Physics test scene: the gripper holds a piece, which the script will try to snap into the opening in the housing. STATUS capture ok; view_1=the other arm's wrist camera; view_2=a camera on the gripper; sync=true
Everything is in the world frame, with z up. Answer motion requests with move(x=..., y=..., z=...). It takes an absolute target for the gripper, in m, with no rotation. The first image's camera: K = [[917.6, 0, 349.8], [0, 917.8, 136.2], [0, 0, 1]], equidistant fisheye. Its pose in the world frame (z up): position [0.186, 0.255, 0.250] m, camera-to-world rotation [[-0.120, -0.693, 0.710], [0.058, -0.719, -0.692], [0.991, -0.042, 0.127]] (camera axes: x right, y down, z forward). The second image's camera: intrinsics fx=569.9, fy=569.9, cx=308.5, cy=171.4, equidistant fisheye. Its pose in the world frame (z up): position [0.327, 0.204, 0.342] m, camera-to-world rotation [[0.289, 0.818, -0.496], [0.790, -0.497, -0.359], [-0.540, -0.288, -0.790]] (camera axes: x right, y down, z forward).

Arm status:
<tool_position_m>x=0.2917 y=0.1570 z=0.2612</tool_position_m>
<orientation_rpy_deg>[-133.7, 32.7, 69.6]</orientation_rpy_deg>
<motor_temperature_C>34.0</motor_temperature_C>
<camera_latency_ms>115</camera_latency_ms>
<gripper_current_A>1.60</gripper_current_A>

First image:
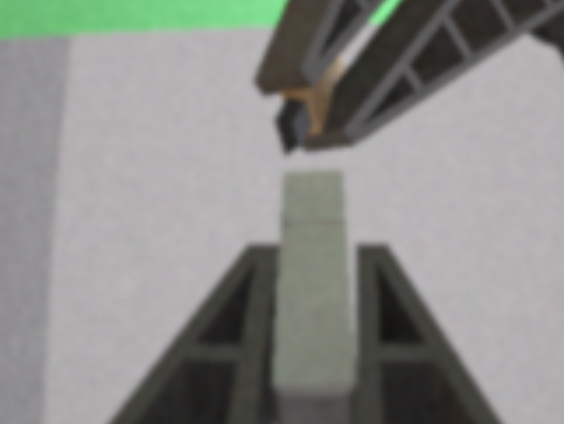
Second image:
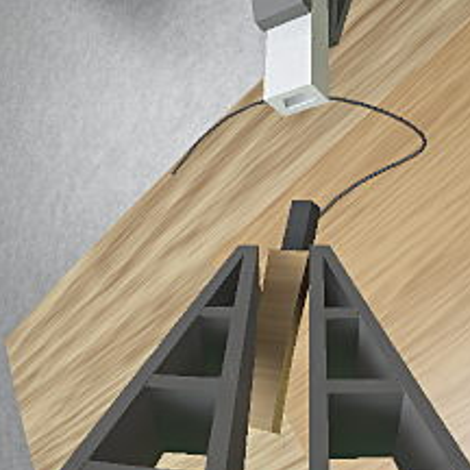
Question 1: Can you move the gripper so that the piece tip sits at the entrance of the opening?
move(x=0.2722, y=0.1635, z=0.2630)
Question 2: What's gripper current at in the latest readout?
1.60 A
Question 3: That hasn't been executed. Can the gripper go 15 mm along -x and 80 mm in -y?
move(x=0.2767, y=0.0770, z=0.2612)
